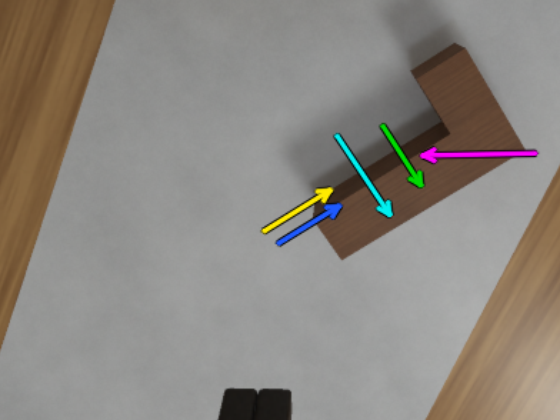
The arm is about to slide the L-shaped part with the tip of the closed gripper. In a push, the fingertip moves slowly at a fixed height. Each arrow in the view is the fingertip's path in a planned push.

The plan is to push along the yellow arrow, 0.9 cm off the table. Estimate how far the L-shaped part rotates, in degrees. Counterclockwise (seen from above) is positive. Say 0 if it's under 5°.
0
